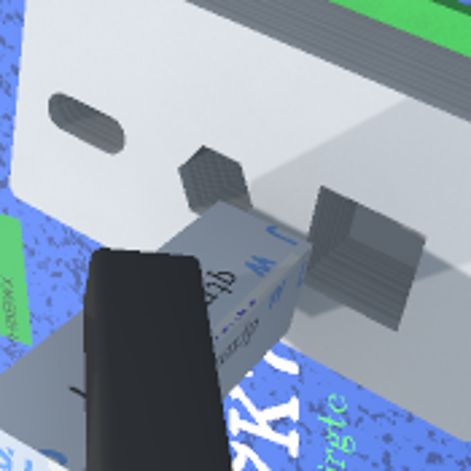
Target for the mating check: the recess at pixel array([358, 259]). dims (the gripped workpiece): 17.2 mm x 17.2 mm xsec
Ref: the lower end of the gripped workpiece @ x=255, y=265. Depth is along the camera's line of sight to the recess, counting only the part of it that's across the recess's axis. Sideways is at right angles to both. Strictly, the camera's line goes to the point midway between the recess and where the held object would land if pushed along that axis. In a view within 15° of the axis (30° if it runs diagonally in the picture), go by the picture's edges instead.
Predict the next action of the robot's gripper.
Tilt the gripped workpiece's rear end 3° up in the image and 2° away from the camera, pivoting on its leading end. Move the gripped workpiece 9.8 mm down in the image and 15.0 mm towards the camera. Then slide it straight in.
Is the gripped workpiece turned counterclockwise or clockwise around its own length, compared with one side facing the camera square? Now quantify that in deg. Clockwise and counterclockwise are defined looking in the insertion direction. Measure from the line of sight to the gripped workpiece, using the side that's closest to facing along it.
27° counterclockwise
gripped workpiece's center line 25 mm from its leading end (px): x=175, y=338
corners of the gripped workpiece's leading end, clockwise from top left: x=219, y=200, x=313, y=244, x=289, y=329, x=200, y=284
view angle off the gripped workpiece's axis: 39°
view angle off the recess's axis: 37°
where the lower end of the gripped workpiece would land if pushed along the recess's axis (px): x=263, y=258
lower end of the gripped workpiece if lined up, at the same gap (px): x=351, y=266
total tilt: 4°
